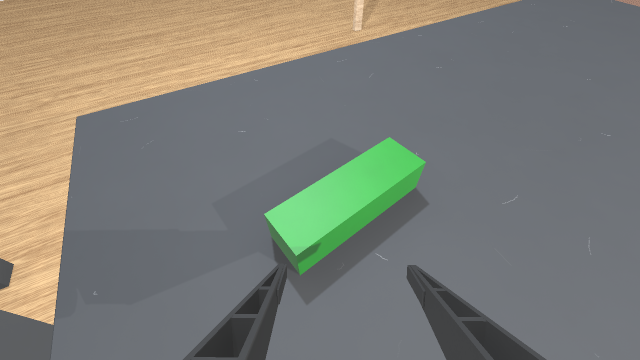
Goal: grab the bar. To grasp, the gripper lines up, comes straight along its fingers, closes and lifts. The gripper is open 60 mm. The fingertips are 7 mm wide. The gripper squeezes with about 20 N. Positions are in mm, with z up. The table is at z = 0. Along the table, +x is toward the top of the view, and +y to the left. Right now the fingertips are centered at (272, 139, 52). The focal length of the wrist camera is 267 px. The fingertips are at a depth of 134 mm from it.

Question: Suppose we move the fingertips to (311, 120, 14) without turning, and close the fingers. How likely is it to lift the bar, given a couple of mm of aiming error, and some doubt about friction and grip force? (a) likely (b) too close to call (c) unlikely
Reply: c

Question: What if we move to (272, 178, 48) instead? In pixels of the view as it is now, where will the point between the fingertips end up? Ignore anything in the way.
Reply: (271, 274)

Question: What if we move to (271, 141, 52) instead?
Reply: (343, 274)

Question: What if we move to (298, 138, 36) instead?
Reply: (345, 239)

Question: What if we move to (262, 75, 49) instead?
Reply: (482, 293)

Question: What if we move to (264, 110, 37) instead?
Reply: (401, 297)

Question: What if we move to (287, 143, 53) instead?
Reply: (338, 242)

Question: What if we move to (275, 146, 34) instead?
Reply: (331, 278)

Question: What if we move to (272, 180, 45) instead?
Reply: (267, 276)
